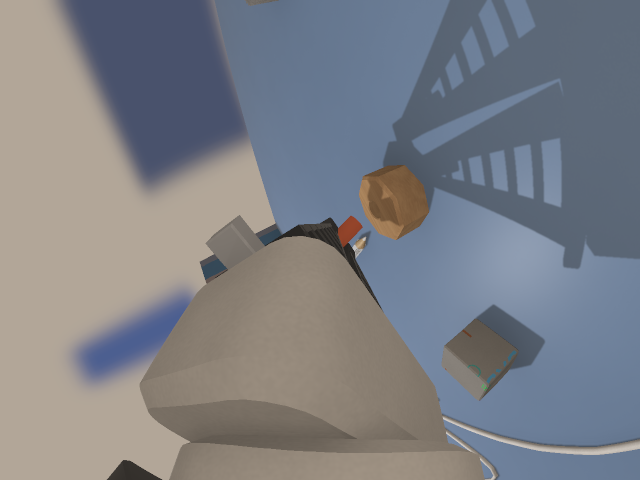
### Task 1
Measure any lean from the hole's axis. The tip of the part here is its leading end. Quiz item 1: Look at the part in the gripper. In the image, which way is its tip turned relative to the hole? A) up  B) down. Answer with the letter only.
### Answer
A
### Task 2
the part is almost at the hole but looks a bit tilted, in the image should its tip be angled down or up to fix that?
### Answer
its tip should be angled down.
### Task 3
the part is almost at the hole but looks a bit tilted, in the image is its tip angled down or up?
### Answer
its tip is angled up.
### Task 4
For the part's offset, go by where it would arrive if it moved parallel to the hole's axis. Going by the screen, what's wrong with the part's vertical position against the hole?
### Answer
It's low
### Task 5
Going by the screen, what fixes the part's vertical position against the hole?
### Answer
Bring it higher
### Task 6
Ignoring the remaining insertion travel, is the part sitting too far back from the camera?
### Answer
Yes.
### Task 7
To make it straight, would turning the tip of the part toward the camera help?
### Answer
No
